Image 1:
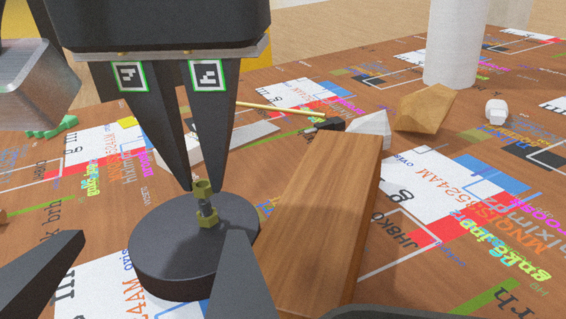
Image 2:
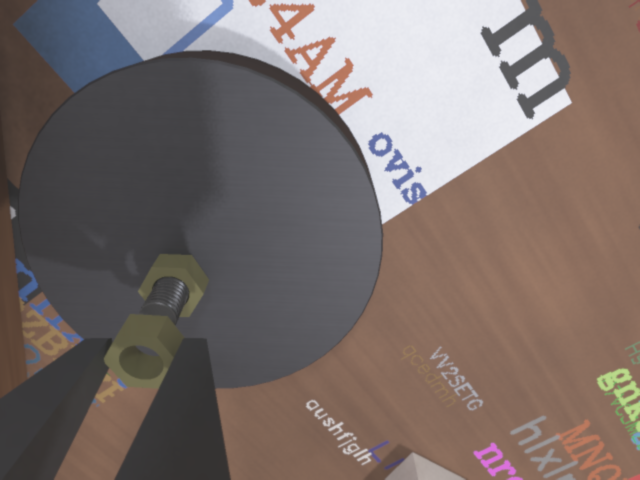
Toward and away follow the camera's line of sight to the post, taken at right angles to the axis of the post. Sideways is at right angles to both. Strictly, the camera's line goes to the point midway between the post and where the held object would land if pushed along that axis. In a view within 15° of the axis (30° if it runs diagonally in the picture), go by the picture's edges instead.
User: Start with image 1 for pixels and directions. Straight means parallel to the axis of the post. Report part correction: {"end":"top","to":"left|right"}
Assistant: {"end":"top","to":"left"}
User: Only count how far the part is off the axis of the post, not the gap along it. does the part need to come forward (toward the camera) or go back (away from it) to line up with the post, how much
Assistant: forward, 2.1 mm
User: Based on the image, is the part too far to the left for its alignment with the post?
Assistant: No
